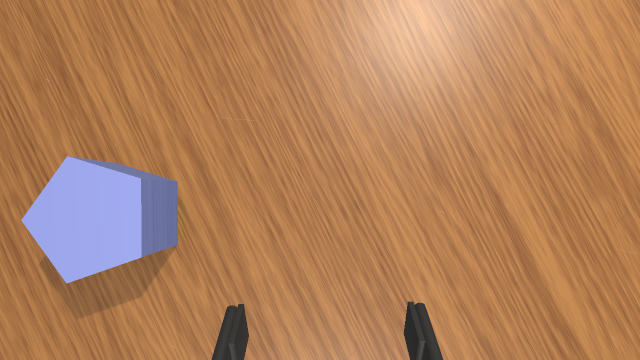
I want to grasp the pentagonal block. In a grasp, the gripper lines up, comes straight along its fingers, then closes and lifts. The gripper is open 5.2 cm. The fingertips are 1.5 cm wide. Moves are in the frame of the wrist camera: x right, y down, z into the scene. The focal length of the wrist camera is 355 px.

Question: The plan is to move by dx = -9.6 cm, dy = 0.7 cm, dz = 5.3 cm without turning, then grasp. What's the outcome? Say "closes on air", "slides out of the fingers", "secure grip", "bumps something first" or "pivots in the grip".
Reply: closes on air

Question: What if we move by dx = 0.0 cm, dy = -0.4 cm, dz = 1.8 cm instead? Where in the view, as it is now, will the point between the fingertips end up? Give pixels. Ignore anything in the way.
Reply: [325, 288]

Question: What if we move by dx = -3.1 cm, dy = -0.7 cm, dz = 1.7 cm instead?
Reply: [242, 283]

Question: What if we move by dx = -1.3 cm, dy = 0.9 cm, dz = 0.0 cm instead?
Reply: [285, 346]
